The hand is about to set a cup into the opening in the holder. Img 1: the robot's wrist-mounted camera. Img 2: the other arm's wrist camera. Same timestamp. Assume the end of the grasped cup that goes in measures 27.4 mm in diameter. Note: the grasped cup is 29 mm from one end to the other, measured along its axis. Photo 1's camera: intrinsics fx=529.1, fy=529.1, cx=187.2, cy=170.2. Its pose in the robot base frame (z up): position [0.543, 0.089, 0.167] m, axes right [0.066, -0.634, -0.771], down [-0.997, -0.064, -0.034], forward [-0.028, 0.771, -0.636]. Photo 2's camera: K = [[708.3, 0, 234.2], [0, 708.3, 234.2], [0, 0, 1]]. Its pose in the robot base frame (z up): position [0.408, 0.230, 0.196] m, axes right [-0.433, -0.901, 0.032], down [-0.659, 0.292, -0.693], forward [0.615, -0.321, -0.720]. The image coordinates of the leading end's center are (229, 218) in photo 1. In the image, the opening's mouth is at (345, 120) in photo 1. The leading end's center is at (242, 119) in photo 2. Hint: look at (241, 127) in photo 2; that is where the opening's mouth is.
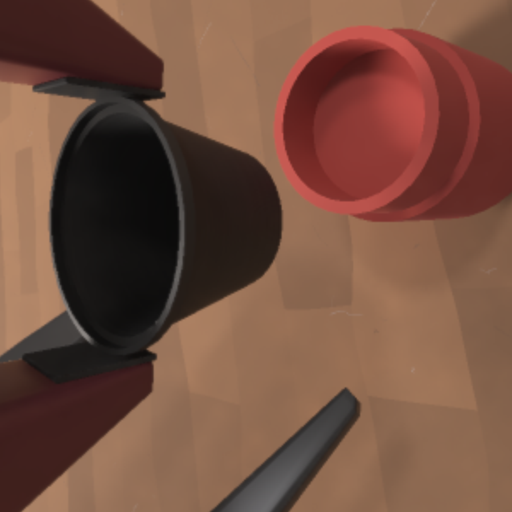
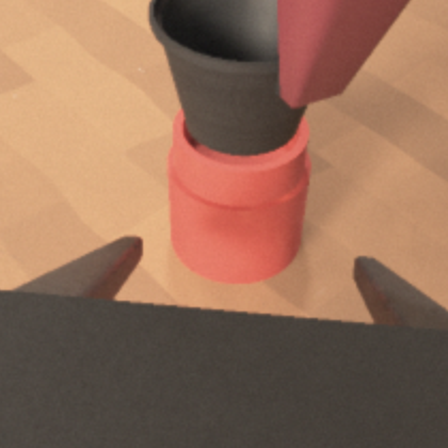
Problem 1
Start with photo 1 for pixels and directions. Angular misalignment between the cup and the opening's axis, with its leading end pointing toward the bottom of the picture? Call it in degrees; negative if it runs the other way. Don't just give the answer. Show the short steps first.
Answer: Leading end at (229, 218)
20 mm back along its center line: (148, 221)
If it were straight, that would be at (148, 220)
The difference has a component of 0.8 px toward the bottom of the picture
At about 5.64 px/mm, that's 0.8 / 5.64 = 0.1 mm
Its tail end leans asin(0.1 / 20) = 0° that way
So: 0
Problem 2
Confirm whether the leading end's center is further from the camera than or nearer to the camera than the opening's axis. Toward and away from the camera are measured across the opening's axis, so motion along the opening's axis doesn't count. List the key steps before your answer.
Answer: Photo 1: leading end at (229, 218), opening at (345, 120)
Photo 2: leading end at (242, 119), opening at (241, 127)
Let g be the gap along the axis, d the offset away from photo 1's camera, and s the offset downward in photo 1
s ≈ 21.3 mm
In photo 1 it looks 18.2 mm out along the axis: 0.57 g + 0.81 d - 0.13 s = 18.2
In photo 2 it looks 1.8 mm out along the axis: 0.79 g - 0.29 d - 0.53 s = 1.8
Solving: g = 20.7 mm, d = 11.3 mm
So: further
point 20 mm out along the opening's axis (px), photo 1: (282, 110)
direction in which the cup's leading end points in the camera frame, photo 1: [0.77, 0.03, 0.64]
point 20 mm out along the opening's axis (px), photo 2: (243, 67)
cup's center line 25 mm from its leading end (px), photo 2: (247, 26)
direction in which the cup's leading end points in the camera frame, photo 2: [-0.04, 0.69, 0.72]
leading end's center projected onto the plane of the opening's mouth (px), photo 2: (239, 183)
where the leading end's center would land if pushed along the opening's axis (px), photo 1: (296, 215)
